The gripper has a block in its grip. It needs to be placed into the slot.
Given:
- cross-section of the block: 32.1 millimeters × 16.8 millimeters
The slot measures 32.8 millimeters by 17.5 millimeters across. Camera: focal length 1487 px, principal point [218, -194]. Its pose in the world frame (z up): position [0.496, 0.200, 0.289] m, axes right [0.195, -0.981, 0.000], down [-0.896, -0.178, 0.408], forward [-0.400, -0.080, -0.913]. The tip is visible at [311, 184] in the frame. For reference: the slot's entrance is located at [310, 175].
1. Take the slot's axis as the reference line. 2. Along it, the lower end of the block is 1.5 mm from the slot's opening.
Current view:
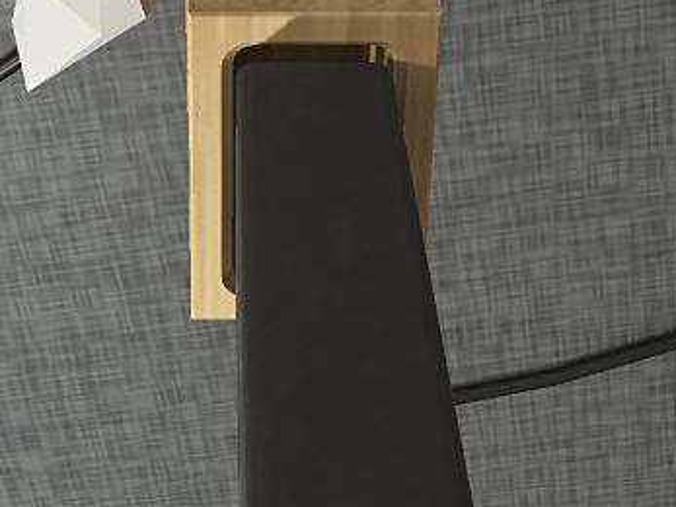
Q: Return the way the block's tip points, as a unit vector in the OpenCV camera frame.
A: [0.00, -0.41, 0.91]

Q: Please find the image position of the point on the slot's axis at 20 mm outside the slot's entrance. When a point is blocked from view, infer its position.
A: [322, 302]

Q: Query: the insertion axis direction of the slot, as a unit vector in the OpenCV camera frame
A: [0.00, -0.41, 0.91]

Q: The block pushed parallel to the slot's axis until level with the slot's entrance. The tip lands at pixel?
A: [310, 175]

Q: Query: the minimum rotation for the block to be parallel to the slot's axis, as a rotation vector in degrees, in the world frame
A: [0, 0, 0]

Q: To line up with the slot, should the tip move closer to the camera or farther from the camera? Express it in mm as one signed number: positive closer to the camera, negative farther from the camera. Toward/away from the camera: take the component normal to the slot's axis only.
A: 0.0

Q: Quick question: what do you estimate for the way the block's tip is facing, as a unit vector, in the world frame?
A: [0.00, 0.00, -1.00]

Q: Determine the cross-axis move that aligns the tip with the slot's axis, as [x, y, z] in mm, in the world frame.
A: [0.0, 0.0, 0.0]

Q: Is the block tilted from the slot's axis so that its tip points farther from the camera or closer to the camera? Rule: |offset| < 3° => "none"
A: none

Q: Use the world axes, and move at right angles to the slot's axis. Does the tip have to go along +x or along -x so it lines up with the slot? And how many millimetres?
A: 0.0 mm

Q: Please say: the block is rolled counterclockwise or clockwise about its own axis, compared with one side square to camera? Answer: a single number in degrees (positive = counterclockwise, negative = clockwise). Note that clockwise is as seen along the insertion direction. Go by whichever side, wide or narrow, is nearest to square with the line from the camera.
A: -6
